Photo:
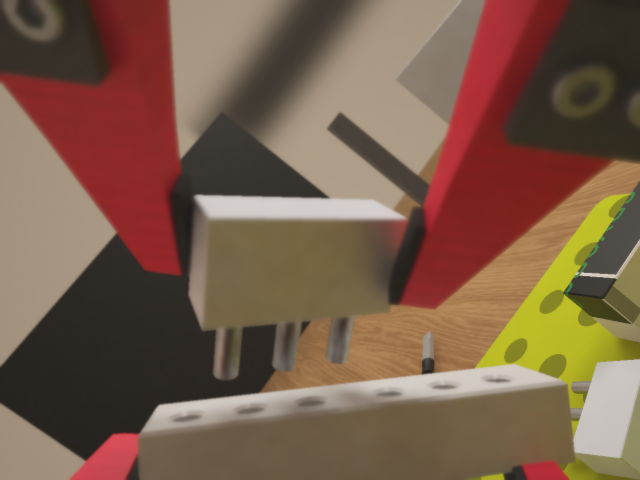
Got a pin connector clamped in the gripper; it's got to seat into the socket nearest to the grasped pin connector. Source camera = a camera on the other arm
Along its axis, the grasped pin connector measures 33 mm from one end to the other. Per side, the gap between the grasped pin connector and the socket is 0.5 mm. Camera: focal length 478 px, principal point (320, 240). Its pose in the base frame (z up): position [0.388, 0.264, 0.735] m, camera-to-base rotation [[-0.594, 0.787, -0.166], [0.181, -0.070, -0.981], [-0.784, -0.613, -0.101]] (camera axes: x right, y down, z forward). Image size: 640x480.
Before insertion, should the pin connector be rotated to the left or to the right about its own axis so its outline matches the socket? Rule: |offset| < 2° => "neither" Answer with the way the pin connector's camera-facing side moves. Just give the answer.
left
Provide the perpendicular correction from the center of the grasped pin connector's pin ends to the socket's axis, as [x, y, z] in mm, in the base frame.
[4.8, 2.7, 5.5]
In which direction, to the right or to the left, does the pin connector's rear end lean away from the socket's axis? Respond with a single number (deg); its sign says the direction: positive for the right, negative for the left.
9
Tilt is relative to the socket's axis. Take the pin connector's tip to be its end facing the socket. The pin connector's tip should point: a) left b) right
b
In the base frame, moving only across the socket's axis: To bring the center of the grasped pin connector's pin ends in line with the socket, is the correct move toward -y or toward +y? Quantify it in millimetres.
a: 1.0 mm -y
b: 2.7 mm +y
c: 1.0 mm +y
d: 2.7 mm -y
b
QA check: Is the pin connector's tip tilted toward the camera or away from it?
The tip is tilted 23° away from the camera.
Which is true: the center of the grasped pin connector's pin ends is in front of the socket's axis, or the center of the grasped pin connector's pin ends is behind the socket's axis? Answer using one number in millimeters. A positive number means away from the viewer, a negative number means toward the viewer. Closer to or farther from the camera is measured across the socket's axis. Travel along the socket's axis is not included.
3.1
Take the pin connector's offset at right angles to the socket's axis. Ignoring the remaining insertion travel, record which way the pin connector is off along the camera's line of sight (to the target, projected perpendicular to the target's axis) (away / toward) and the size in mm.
Away, 3.1 mm
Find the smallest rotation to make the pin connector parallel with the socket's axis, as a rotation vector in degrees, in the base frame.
[16, 8, 18]
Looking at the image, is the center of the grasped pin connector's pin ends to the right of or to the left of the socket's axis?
right
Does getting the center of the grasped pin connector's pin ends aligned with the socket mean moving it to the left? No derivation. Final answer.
yes
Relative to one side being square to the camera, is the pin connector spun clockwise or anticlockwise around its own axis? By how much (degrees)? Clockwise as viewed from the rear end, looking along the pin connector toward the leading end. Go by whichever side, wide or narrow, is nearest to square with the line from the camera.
anticlockwise, 24°
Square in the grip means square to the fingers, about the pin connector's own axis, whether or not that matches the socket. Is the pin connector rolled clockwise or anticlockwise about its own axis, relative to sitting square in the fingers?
anticlockwise
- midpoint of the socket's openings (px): (250, 408)
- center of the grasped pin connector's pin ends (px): (284, 364)
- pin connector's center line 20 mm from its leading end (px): (295, 274)
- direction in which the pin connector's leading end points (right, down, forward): [-0.13, 0.94, 0.32]
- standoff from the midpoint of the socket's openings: 7.1 mm
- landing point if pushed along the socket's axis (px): (286, 400)
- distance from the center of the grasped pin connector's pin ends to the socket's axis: 7.8 mm
